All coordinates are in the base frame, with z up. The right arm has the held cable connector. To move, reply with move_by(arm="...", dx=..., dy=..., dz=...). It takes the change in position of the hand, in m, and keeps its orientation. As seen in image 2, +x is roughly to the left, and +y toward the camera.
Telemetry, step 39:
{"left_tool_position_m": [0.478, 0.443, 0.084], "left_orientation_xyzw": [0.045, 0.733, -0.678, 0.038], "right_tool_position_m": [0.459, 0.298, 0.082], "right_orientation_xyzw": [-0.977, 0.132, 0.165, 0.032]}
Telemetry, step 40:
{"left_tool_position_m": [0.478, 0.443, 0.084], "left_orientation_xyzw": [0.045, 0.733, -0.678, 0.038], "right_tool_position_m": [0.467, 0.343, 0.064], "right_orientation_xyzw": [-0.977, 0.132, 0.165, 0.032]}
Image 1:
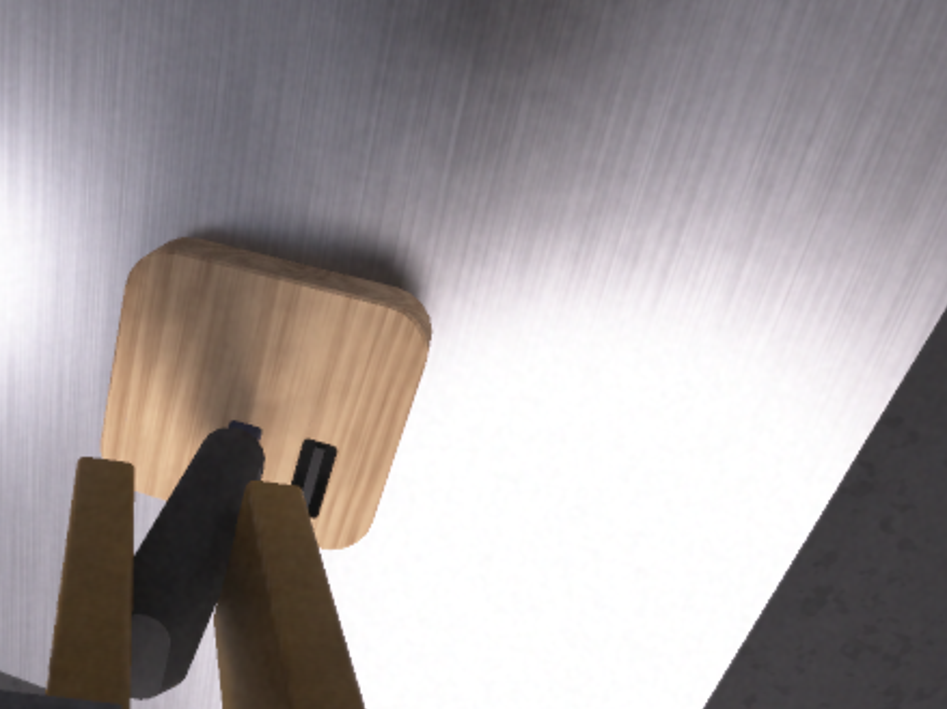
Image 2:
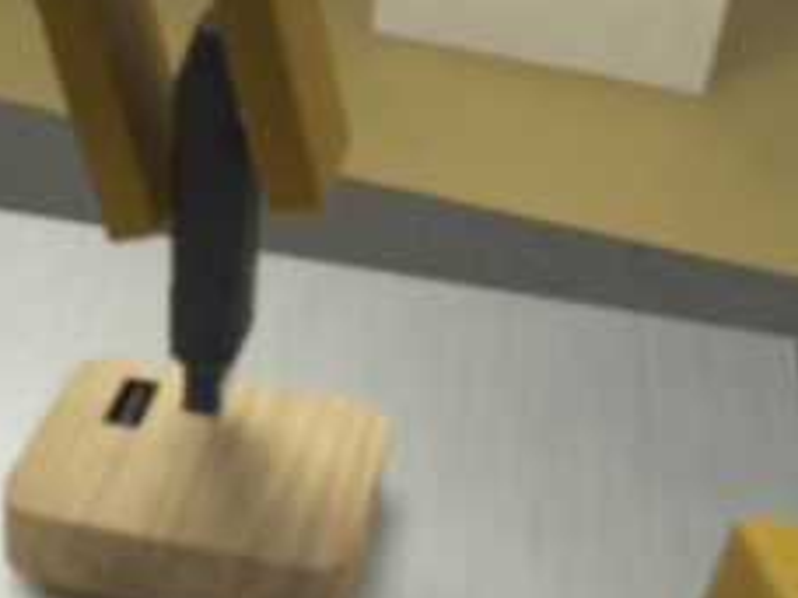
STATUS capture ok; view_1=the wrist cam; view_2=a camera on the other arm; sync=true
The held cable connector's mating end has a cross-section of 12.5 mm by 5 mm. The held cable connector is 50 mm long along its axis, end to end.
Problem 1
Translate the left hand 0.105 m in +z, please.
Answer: move_by(arm="left", dx=0.000, dy=0.000, dz=0.105)
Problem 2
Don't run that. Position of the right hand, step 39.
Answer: [0.459, 0.298, 0.082]
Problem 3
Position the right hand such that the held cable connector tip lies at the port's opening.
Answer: move_by(arm="right", dx=0.010, dy=-0.005, dz=-0.005)
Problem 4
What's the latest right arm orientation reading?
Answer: [-0.977, 0.132, 0.165, 0.032]
